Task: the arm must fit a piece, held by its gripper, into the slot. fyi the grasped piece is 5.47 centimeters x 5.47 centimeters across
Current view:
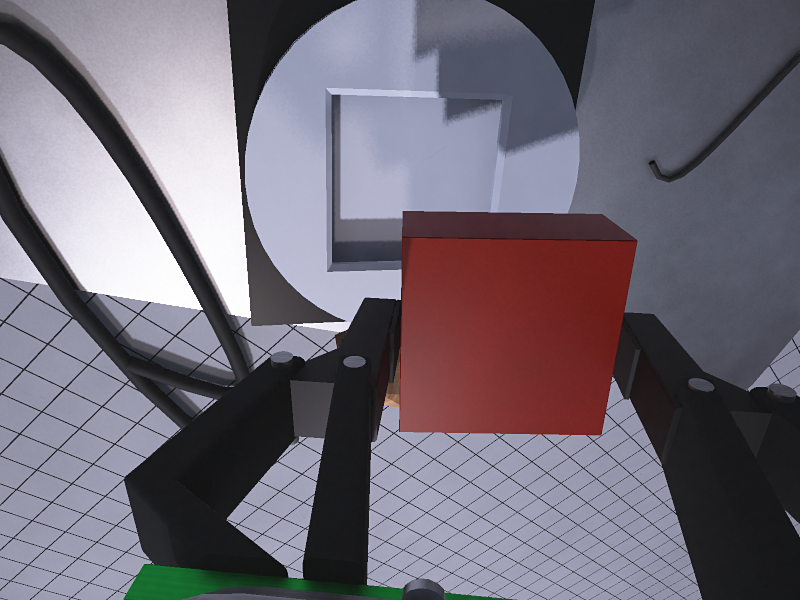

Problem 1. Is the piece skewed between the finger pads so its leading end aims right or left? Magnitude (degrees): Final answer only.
Left, 5 degrees
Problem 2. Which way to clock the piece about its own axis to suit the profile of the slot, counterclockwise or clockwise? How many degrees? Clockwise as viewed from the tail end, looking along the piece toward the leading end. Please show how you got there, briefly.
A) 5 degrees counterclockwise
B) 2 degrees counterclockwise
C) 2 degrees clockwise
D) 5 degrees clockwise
Across its leading end, its midline runs from (401, 302) to (587, 305)
Matched to the slot, that would run from (401, 299) to (587, 308)
So it's rolled about 2° counterclockwise
=> C
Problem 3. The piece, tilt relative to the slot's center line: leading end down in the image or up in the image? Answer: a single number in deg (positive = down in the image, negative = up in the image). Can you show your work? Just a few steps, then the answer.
Leading end at (494, 303)
20 mm back along its center line: (505, 334)
If it were straight, that would be at (520, 337)
The difference has a component of 4.2 px up in the image
At about 3.35 px/mm, that's 4.2 / 3.35 = 1.3 mm
Its tail end leans asin(1.3 / 20) = 4° that way, so its leading end points down in the image
=> 4
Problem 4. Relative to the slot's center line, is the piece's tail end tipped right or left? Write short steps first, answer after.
Leading end at (494, 303)
20 mm back along its center line: (505, 334)
If it were straight, that would be at (520, 337)
The difference has a component of 14.9 px left
At about 3.64 px/mm, that's 14.9 / 3.64 = 4.1 mm
Its tail end leans asin(4.1 / 20) = 12° that way, so its leading end points right
=> Left
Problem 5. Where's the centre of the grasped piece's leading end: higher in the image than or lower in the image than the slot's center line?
Lower
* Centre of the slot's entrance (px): (416, 186)
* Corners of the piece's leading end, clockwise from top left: (402, 210), (602, 213), (574, 385), (400, 382)
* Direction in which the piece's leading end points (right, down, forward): [0.01, -0.39, 0.92]
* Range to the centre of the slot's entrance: 18.9 cm
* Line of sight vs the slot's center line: 20 degrees
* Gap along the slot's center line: 41.2 mm
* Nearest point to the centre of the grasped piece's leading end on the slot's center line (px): (450, 225)
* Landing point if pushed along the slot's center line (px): (454, 253)
